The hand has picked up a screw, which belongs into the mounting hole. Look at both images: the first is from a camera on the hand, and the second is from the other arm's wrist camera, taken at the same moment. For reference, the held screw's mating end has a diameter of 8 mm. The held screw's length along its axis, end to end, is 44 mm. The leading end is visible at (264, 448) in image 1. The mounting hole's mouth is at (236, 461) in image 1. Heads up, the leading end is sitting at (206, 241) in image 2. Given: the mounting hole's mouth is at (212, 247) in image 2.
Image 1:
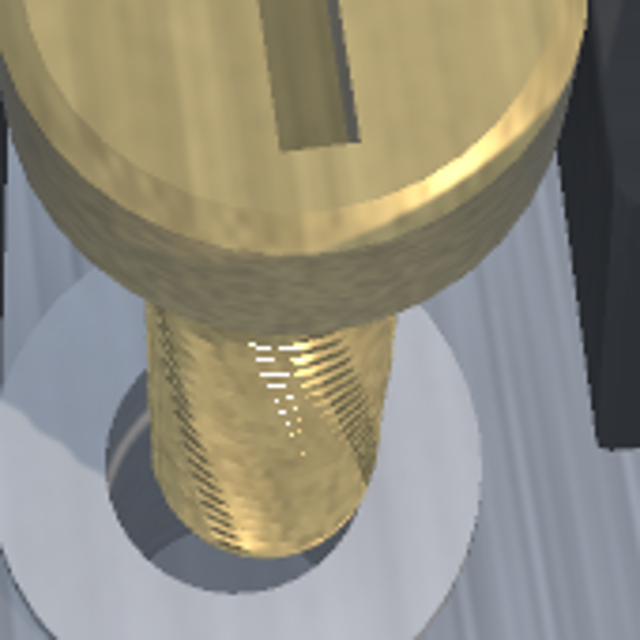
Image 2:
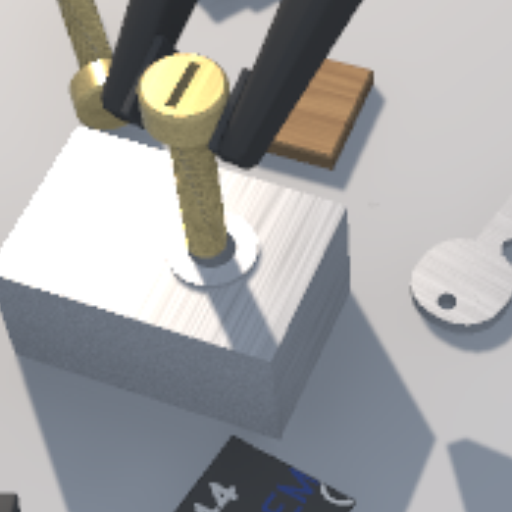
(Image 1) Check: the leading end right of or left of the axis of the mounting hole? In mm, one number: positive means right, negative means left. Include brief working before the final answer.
Leading end at (264, 448), mounting hole at (236, 461)
Gap along the axis ≈ 1.3 mm
Pushed straight in, it lands at (263, 459)
Its miss has a component of 27.6 px right
Scale that way ≈ 28.6 px/mm
Offset = 27.6 / 28.6 = 1.0 mm
Answer: 1.0
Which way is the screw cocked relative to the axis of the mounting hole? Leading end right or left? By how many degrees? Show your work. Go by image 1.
Leading end at (264, 448)
30 mm back along its center line: (280, 147)
If it were straight, that would be at (284, 146)
The difference has a component of 4.1 px left
At about 35.46 px/mm, that's 4.1 / 35.46 = 0.1 mm
Its upper end leans asin(0.1 / 30) = 0° that way
Answer: 0°
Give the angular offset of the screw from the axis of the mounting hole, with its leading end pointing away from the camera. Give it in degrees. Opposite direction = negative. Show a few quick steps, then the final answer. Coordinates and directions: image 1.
If it were straight, the screw would be seen about 16° from end-on
It's seen about 16° from end-on
Its upper end leans 16 - 16 = 0°
Answer: 0
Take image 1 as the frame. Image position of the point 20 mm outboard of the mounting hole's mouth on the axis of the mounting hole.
(244, 277)
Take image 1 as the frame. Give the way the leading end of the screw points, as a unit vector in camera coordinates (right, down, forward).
[-0.03, 0.52, 0.85]
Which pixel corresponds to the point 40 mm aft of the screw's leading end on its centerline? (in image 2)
(185, 101)
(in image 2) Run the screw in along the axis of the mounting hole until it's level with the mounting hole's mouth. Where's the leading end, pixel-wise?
(207, 245)
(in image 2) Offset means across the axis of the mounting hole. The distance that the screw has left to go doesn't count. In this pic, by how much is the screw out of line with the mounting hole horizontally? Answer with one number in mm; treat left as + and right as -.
+0.8 mm
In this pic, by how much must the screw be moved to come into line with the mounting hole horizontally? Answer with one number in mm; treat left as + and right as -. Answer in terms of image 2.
-0.8 mm
